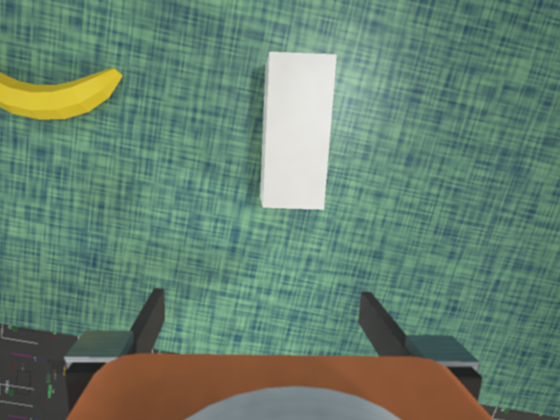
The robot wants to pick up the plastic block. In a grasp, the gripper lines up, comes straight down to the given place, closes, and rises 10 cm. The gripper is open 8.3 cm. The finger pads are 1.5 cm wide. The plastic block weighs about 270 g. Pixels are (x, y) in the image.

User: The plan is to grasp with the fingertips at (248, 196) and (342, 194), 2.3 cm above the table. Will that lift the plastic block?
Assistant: Yes
